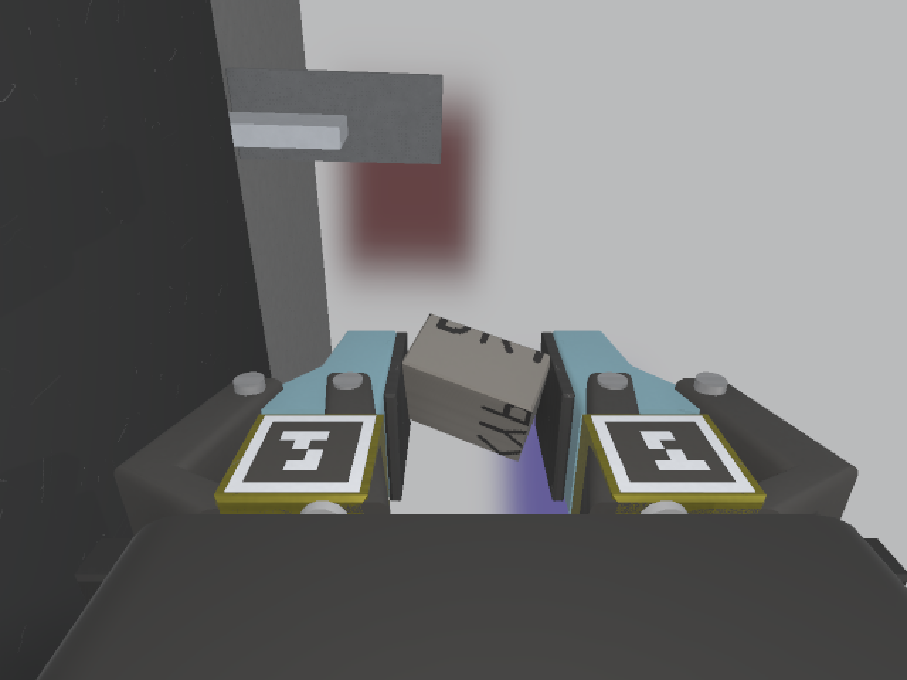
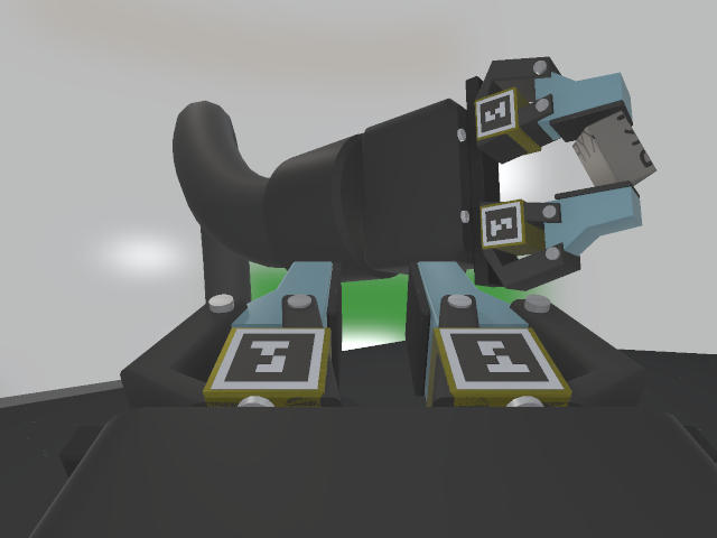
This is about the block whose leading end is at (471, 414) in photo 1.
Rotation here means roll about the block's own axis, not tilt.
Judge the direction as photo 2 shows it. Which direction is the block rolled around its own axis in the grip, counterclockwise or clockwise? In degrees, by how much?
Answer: 23 deg counterclockwise
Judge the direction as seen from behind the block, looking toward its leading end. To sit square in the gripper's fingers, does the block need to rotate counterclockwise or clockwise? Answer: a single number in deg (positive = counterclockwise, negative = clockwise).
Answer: +23
